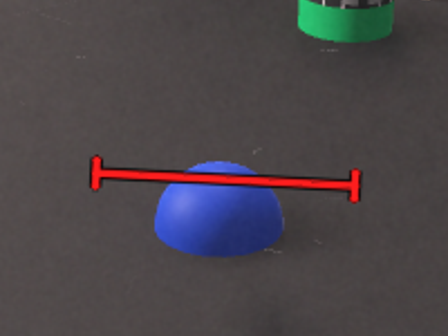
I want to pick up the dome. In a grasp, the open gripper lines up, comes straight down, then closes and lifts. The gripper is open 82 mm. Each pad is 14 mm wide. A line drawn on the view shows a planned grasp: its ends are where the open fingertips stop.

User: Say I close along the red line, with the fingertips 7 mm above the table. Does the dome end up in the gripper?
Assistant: No
